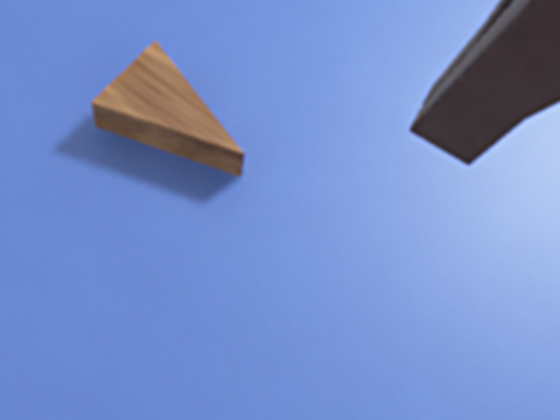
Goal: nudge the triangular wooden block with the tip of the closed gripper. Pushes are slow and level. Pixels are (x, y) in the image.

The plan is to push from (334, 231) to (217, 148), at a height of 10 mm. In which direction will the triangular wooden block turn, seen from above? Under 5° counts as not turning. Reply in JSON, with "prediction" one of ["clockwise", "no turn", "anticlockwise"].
{"prediction": "no turn"}
